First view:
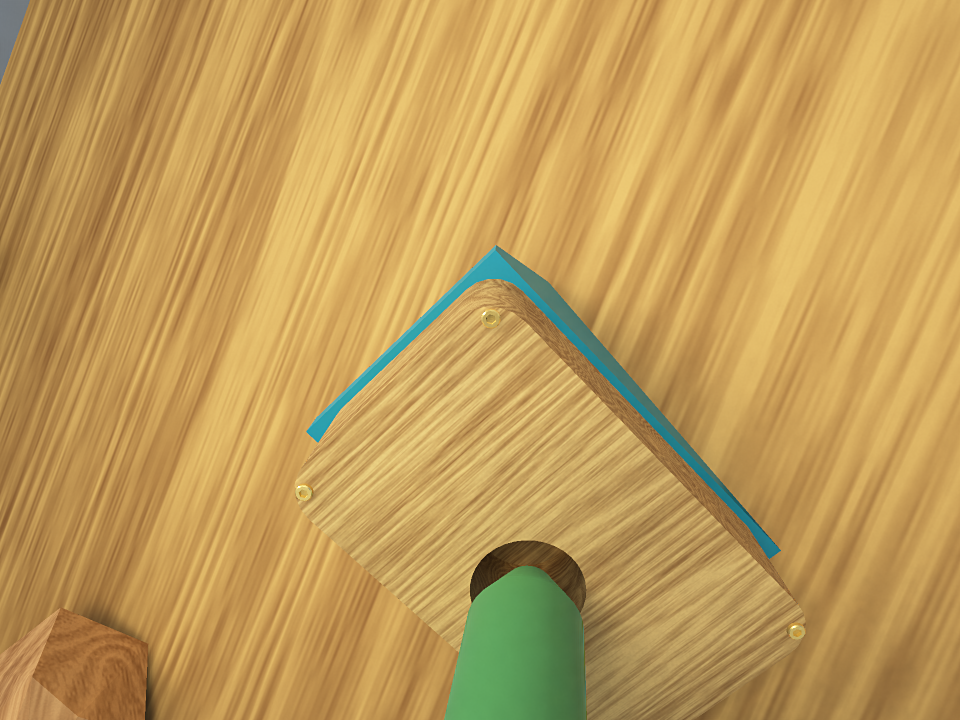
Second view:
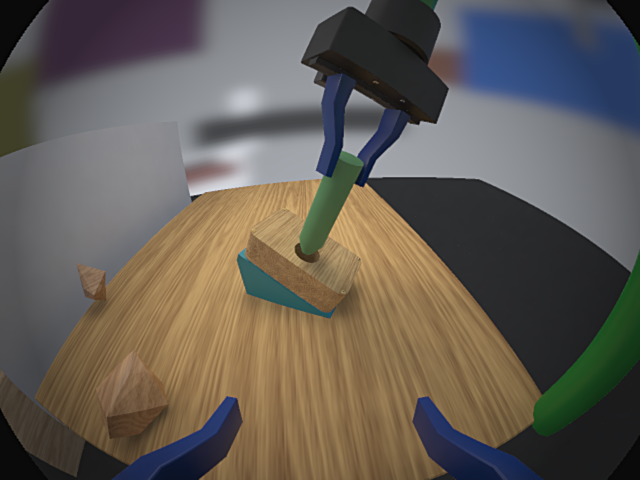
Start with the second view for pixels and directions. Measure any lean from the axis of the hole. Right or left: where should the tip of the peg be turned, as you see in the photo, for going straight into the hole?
left
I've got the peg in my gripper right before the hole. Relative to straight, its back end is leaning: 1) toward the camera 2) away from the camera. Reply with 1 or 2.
1
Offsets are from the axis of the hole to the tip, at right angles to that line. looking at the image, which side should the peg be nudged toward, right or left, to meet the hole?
right
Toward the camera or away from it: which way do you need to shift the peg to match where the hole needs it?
Toward
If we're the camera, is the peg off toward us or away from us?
away from us
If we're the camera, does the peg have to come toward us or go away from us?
toward us
